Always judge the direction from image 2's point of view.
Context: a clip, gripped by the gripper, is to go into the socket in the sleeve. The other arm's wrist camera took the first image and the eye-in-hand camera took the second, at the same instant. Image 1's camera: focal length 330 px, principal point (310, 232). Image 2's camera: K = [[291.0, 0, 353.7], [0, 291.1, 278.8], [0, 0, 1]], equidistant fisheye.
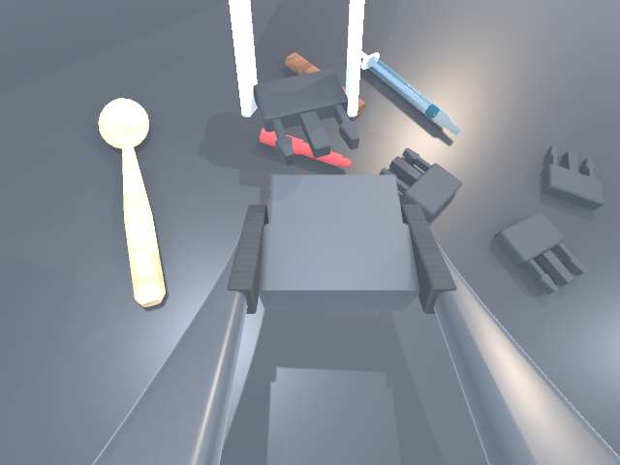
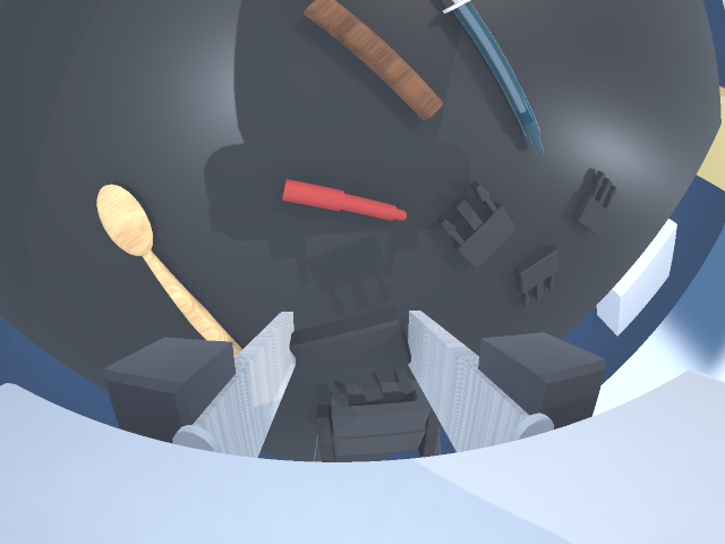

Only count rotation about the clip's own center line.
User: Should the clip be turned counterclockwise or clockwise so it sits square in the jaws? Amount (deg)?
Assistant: 0°
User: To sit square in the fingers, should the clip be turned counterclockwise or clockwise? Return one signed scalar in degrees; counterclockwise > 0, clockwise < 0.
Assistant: 0
